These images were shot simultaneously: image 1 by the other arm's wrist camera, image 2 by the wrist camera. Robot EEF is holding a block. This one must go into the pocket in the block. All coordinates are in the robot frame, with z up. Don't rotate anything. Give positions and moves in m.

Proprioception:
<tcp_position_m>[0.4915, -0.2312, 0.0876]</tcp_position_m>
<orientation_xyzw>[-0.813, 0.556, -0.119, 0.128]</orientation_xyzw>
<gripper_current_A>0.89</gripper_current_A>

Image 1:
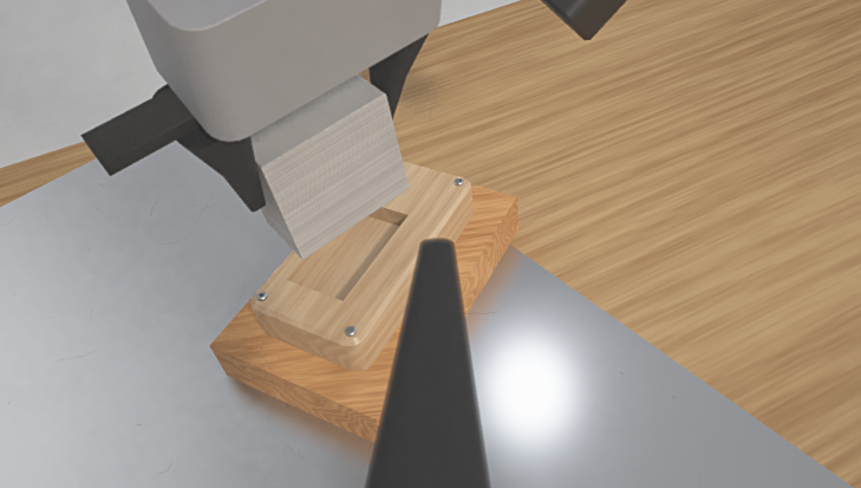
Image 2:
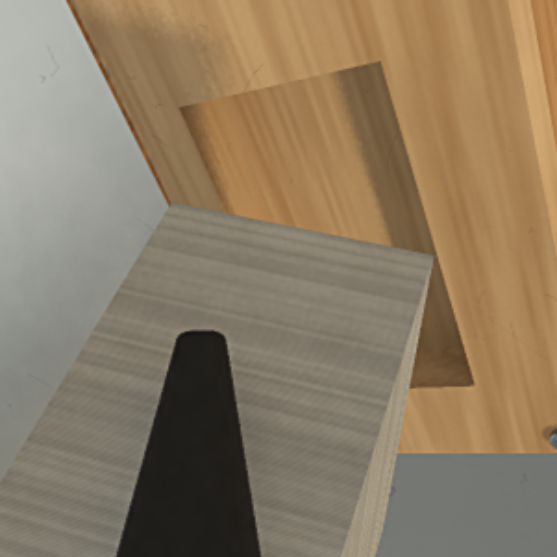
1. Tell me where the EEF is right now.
[0.4915, -0.2312, 0.0876]
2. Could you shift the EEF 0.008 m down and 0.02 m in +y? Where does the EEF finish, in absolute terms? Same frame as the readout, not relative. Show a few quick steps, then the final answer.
Now at [0.4915, -0.2312, 0.0876]
Move by [0.0000, 0.0200, -0.0080]
x: 0.4915 + 0.0000 = 0.4915
y: -0.2312 + 0.0200 = -0.2112
z: 0.0876 - 0.0080 = 0.0796
Final answer: [0.4915, -0.2112, 0.0796]
